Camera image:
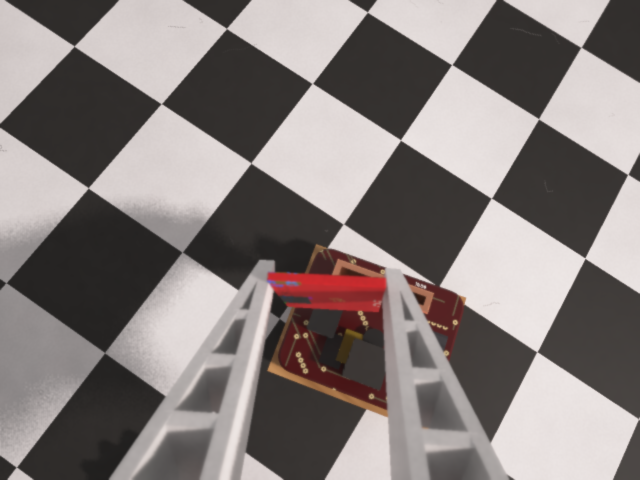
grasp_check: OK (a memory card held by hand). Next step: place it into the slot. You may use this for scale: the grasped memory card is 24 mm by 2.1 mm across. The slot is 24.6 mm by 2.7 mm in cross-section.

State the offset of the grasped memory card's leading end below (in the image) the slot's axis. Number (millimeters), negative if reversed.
5.9
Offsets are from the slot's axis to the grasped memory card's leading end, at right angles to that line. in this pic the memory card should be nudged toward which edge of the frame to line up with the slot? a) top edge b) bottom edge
a
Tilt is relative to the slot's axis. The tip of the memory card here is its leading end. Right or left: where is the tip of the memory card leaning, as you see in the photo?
right
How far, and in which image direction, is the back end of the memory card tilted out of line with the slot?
4° to the left
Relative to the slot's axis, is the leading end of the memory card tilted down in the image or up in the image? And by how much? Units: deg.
Down, 1 degree
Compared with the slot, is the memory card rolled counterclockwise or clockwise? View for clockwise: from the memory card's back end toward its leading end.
Counterclockwise
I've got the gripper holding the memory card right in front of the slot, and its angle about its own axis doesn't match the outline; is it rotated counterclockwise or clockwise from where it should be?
It's rotated 16° counterclockwise from where it should be.
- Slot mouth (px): [382, 285]
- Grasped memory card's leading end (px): [333, 305]
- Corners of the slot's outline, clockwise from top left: [341, 266], [426, 296], [423, 305], [338, 275]
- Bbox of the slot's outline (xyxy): [338, 266, 426, 305]
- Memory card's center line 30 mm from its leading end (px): [326, 281]
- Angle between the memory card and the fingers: 54 degrees
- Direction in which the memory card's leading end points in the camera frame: [0.08, 0.29, 0.95]
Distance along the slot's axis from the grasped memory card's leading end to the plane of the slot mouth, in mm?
Hard to tell from nearly end-on: about 1 to 15 mm. A look from the side would help.
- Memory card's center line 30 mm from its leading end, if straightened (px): [336, 285]
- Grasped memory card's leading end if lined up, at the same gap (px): [383, 283]
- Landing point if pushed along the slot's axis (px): [332, 307]
